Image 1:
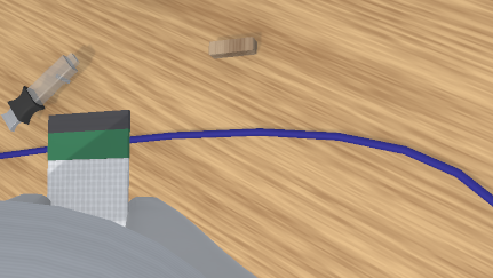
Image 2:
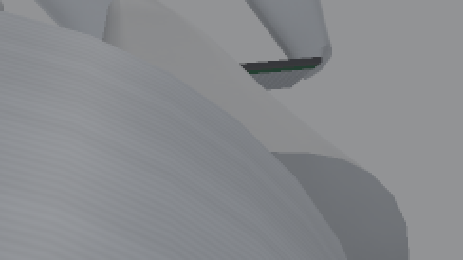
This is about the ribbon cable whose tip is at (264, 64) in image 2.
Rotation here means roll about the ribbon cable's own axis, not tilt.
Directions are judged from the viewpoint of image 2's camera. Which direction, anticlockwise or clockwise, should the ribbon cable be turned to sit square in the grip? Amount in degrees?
Anticlockwise, 27°
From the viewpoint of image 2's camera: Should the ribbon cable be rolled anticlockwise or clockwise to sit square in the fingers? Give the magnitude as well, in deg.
Anticlockwise, 27°
